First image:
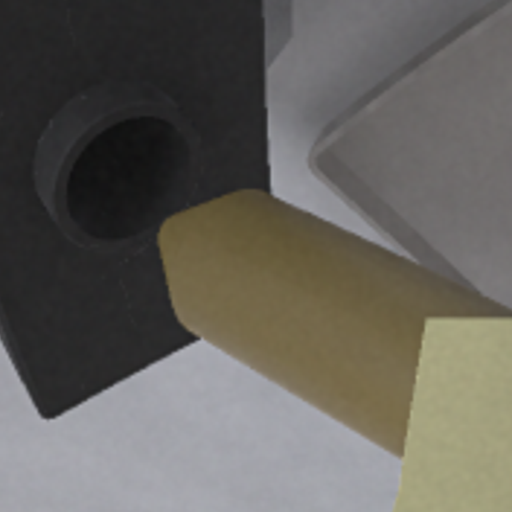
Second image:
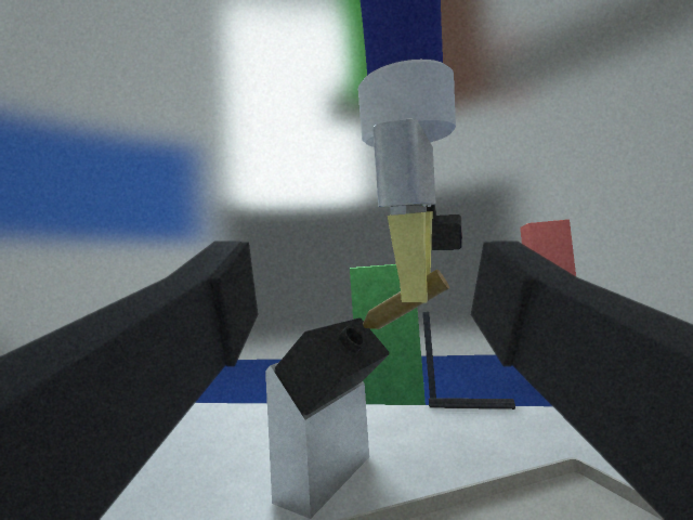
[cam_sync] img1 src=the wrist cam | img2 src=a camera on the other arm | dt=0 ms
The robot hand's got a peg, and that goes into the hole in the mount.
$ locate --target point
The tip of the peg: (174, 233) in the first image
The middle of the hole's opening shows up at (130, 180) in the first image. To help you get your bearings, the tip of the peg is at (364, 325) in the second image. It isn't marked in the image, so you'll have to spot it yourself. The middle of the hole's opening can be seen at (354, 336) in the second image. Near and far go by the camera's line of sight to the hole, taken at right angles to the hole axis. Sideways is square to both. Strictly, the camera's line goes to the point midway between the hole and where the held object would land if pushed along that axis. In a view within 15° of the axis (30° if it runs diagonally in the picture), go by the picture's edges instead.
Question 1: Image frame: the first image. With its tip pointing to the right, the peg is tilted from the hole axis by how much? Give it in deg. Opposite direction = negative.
-15
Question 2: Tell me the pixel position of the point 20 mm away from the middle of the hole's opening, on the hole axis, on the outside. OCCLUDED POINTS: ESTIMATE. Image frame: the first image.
(192, 255)
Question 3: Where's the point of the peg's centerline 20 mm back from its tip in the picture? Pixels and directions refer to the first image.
(284, 292)
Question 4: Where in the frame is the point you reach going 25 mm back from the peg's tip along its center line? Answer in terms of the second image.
(387, 312)
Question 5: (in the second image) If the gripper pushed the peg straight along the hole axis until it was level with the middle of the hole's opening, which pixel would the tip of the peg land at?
(354, 336)
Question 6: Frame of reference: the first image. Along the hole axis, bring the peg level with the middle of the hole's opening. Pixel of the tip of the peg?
(130, 179)
